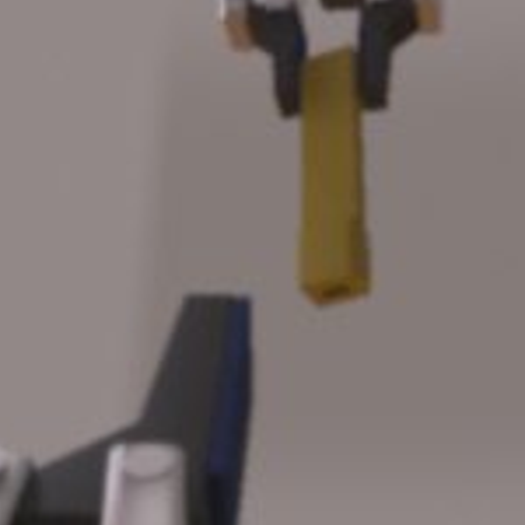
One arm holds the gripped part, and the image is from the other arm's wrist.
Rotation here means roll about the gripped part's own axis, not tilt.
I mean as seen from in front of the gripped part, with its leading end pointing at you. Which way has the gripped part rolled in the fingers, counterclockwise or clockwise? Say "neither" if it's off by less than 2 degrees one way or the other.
counterclockwise
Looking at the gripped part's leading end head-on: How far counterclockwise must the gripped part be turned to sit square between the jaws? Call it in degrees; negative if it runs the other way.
-18
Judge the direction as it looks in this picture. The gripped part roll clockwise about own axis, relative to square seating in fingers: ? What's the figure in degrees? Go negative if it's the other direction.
-18
